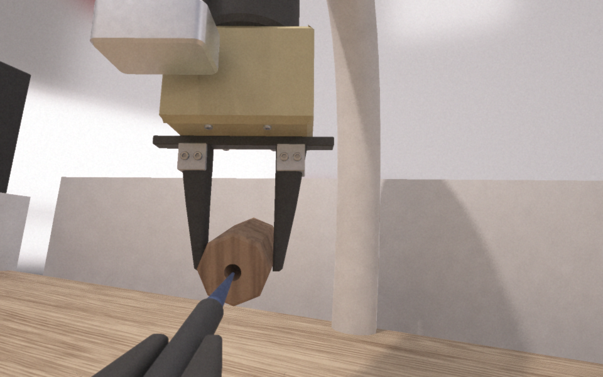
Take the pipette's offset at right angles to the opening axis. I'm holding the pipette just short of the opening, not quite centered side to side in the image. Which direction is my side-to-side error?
Rightward.

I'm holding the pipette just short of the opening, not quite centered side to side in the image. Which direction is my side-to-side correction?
Leftward.

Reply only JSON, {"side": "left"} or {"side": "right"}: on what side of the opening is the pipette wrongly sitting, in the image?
{"side": "right"}

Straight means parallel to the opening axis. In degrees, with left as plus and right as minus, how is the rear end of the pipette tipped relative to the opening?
-2°

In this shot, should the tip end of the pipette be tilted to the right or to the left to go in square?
It should be tilted to the right.
